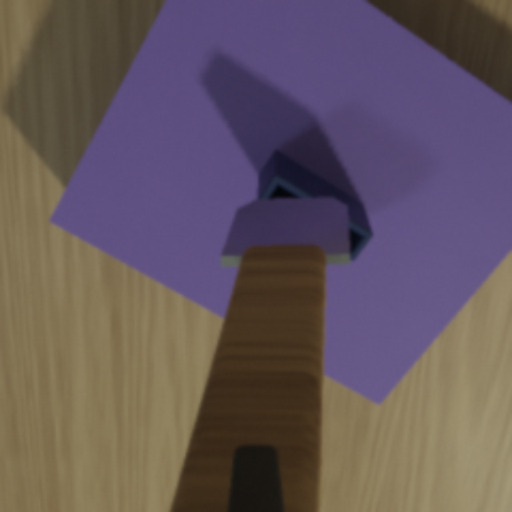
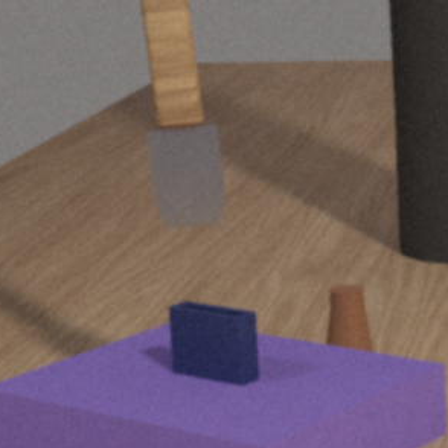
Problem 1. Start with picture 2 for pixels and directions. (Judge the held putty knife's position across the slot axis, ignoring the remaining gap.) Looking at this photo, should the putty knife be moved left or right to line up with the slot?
It should be moved right.

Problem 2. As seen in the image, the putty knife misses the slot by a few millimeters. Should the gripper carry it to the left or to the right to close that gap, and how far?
To the right, 4.6 mm

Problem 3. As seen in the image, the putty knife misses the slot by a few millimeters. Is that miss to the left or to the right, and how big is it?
To the left, 4.6 mm

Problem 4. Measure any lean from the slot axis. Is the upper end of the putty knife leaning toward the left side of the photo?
Yes

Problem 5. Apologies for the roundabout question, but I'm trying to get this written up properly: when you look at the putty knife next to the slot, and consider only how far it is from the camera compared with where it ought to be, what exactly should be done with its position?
Move it closer to the camera

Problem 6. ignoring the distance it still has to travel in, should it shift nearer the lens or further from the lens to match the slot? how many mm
nearer the lens, 15.9 mm

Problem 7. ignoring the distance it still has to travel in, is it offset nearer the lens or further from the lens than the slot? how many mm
further from the lens, 15.9 mm
